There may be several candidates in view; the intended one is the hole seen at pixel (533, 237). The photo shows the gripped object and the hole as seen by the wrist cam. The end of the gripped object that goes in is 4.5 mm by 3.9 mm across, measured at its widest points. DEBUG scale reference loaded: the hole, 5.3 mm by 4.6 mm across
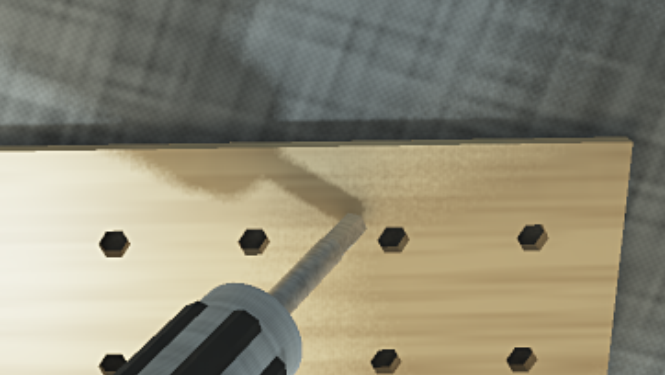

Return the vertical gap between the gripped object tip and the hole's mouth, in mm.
2.3
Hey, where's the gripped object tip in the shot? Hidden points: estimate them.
(354, 224)
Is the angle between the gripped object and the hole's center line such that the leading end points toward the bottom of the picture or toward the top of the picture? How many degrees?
5° up
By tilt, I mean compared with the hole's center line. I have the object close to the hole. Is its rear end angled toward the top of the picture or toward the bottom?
Bottom
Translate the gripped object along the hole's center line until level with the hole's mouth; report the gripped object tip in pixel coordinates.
(351, 218)
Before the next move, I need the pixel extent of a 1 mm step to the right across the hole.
6.1
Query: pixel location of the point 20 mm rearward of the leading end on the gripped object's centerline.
(302, 278)
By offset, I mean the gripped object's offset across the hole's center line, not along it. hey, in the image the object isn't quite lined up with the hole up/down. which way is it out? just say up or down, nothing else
up
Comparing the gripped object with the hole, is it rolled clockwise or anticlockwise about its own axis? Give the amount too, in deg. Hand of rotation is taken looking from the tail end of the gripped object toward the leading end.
1° clockwise
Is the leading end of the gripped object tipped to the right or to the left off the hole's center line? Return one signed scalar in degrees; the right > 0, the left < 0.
35
